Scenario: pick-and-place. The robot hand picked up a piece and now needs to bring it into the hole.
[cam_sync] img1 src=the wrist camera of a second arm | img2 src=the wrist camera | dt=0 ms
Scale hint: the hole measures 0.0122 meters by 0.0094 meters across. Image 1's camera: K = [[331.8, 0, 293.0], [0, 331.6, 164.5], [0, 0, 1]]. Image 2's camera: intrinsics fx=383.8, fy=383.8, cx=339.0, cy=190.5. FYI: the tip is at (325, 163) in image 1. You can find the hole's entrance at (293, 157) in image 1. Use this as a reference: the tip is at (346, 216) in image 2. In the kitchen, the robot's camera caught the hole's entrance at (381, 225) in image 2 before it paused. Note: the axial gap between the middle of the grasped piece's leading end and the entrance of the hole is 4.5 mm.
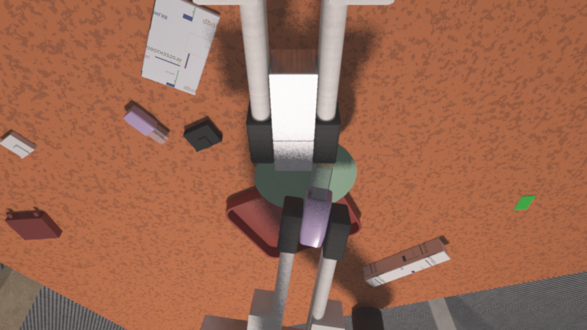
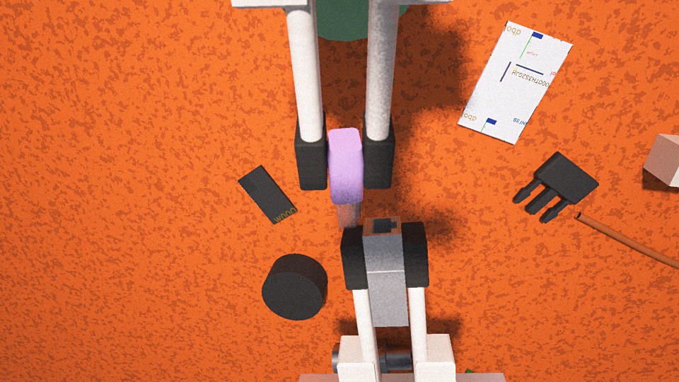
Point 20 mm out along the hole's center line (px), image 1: (293, 187)
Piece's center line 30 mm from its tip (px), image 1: (314, 222)
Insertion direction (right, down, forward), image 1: [0.00, -0.68, -0.73]
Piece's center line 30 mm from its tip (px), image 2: (345, 160)
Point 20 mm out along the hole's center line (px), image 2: (377, 178)
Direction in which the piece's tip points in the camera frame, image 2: [0.02, 0.69, 0.73]
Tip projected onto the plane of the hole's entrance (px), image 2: (347, 226)
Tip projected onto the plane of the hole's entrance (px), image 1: (326, 155)
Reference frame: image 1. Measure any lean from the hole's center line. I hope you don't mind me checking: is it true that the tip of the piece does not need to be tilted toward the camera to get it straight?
No
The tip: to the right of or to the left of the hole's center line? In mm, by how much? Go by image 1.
Right, 13.7 mm
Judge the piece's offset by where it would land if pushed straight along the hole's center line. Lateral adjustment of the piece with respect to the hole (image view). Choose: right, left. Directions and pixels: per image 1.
Left
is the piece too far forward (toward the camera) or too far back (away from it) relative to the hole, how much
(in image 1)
too far back, 1.7 mm
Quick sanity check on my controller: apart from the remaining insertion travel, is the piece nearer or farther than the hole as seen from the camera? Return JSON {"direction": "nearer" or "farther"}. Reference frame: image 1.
{"direction": "farther"}
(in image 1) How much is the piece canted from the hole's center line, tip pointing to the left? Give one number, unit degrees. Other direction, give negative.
-6
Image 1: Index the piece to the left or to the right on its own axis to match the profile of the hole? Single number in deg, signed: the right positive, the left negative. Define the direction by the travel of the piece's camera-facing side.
10
